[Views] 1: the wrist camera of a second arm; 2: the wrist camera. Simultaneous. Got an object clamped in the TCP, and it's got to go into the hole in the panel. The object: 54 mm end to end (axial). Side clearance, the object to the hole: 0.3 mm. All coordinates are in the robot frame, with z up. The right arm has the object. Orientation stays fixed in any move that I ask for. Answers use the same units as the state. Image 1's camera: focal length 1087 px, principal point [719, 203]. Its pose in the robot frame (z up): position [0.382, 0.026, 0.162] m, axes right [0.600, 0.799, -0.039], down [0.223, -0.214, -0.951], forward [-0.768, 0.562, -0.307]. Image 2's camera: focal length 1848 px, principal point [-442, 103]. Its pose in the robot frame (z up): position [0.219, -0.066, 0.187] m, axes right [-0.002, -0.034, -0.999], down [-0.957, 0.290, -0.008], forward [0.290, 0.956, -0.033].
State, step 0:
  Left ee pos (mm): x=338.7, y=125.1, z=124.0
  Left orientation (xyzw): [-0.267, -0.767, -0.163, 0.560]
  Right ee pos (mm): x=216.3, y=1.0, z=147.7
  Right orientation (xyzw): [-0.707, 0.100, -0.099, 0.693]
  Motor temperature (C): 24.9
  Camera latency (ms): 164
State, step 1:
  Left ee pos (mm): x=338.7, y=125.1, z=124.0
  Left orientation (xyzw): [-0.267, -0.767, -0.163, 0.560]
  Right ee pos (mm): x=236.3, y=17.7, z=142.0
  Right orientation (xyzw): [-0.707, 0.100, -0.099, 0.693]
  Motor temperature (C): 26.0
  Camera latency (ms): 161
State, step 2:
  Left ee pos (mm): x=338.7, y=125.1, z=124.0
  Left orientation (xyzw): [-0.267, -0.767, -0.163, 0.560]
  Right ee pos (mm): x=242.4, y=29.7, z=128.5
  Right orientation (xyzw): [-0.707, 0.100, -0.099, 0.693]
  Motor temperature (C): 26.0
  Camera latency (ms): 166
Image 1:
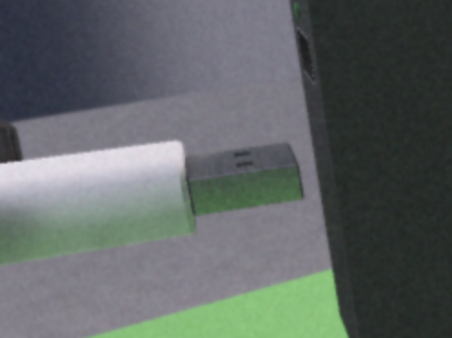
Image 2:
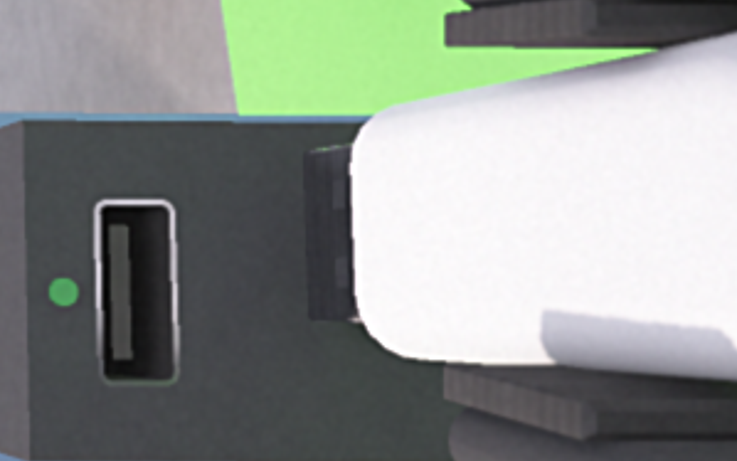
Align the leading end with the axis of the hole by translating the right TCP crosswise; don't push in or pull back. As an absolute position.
x=238.5, y=30.5, z=141.7
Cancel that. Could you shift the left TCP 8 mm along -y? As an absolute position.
x=338.7, y=117.1, z=124.0
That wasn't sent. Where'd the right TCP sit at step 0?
x=216.3, y=1.0, z=147.7
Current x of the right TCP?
242.4
